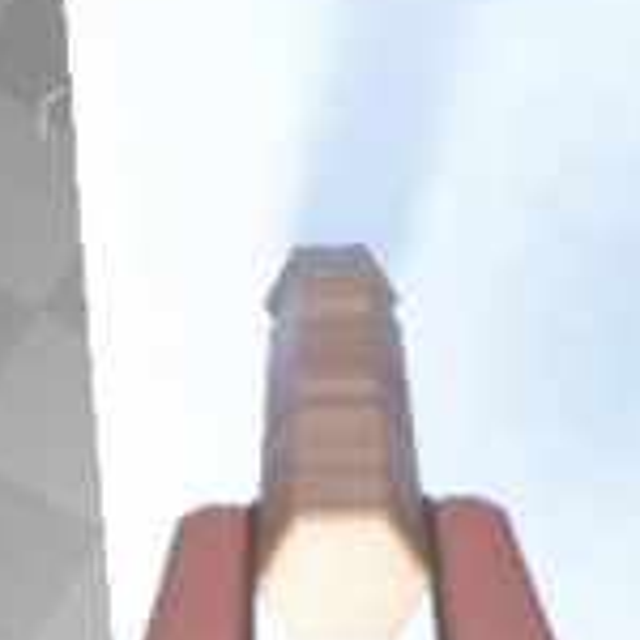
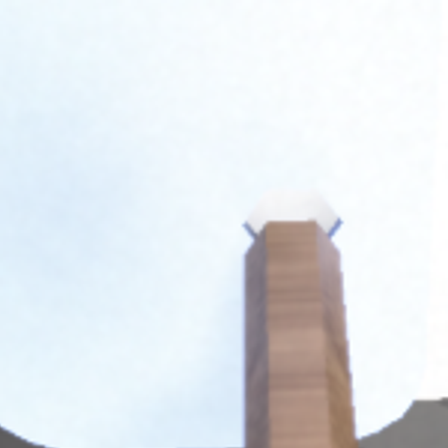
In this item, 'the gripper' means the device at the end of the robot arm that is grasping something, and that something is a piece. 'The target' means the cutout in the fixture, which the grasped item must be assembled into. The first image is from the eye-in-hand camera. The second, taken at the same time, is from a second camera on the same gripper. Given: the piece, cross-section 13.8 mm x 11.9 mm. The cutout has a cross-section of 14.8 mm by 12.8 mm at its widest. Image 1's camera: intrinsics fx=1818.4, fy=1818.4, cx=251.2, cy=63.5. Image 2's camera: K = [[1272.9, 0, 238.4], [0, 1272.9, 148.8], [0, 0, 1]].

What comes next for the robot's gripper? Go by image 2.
It's lined up and straight, so push it straight in.
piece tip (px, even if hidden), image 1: [334, 326]
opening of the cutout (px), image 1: [331, 302]
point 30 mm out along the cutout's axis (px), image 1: [335, 432]
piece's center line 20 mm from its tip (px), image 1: [337, 413]
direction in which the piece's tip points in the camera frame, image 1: [0.03, -0.26, 0.96]
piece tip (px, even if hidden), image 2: [292, 250]
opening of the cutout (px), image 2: [292, 224]
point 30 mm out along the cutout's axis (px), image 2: [298, 376]
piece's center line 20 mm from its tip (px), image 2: [296, 353]
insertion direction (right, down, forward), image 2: [0.01, -0.60, 0.80]
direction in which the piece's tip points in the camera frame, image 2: [0.01, -0.59, 0.80]
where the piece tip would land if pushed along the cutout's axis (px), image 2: [291, 223]
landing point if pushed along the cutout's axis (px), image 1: [333, 303]
